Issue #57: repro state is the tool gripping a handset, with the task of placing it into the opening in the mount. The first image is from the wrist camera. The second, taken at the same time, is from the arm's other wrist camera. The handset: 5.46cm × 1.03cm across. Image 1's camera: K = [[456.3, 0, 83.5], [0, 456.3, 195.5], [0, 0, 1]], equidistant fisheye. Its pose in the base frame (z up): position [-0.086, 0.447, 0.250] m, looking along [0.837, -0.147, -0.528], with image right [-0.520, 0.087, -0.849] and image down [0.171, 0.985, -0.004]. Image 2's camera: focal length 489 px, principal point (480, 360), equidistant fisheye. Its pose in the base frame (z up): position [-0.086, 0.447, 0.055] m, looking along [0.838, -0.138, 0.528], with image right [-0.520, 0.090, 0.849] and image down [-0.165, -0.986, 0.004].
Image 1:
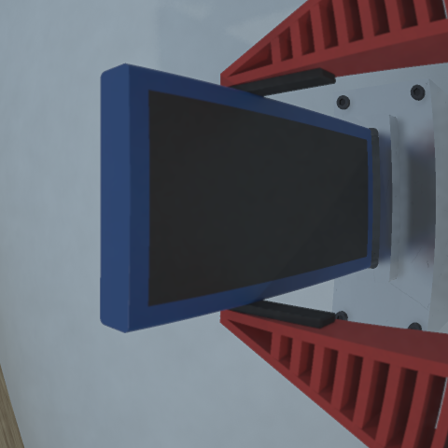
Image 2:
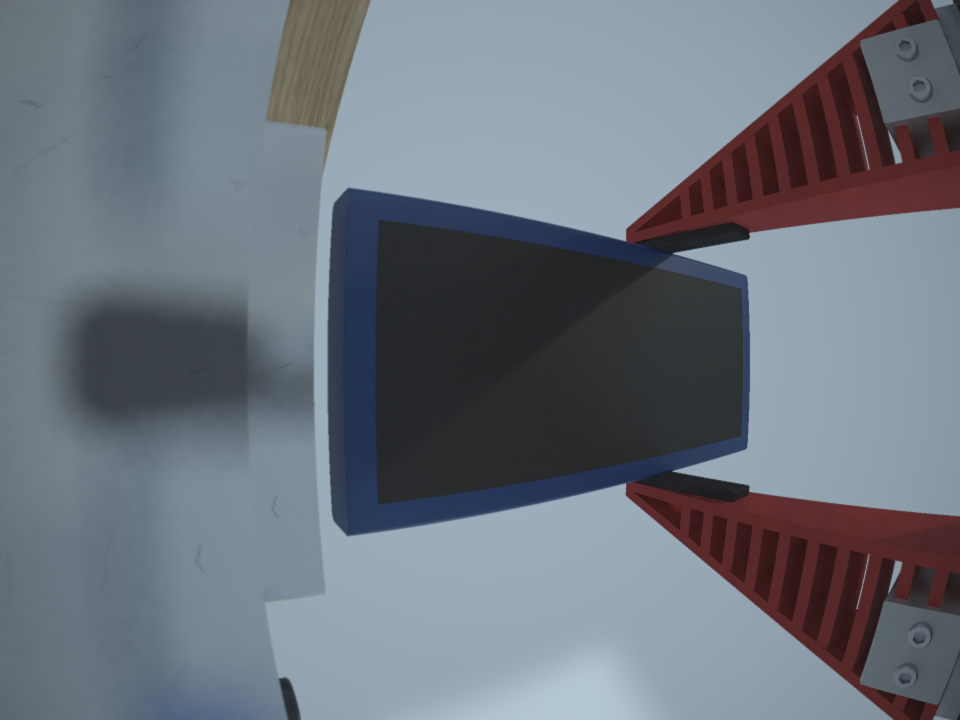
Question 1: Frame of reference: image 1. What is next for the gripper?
It's lined up and straight, so guide it straight in.
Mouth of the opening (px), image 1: (367, 198)
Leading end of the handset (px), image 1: (361, 198)
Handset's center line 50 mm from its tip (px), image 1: (299, 198)
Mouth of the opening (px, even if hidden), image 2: (298, 361)
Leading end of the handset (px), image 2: (334, 361)
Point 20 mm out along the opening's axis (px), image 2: (415, 362)
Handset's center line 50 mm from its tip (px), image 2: (574, 362)
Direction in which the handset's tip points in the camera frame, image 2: [-0.85, 0.00, -0.53]
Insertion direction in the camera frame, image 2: [-0.85, 0.00, -0.53]
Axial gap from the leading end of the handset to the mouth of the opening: 6.0 mm
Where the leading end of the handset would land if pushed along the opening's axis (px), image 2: (298, 361)
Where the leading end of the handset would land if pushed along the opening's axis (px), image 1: (367, 198)
